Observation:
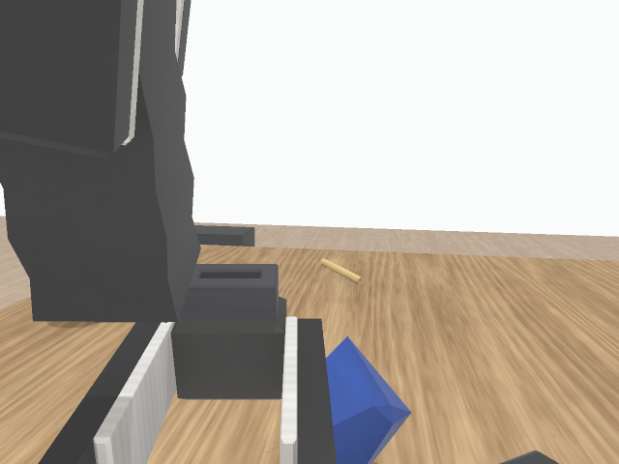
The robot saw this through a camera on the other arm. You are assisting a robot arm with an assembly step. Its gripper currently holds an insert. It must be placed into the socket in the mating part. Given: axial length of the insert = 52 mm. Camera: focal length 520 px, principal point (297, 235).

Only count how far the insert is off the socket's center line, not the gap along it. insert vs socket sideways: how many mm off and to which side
14.6 mm, left
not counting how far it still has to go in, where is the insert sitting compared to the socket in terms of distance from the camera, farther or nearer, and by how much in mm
nearer, 22.4 mm
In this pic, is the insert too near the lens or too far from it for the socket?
Too near
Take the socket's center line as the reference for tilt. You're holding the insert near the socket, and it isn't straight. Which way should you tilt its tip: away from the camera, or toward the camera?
toward
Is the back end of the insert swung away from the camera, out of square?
No
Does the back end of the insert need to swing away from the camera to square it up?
Yes
